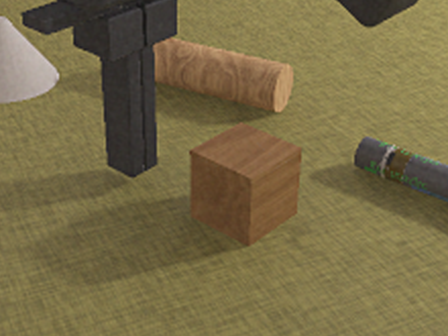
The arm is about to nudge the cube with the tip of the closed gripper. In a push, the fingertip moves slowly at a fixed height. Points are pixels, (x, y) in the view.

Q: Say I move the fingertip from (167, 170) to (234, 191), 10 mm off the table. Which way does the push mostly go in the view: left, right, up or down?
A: right

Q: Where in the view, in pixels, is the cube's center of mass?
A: (245, 182)

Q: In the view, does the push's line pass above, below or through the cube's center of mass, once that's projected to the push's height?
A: Through it

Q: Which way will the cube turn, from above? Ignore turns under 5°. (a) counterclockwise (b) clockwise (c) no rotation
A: c
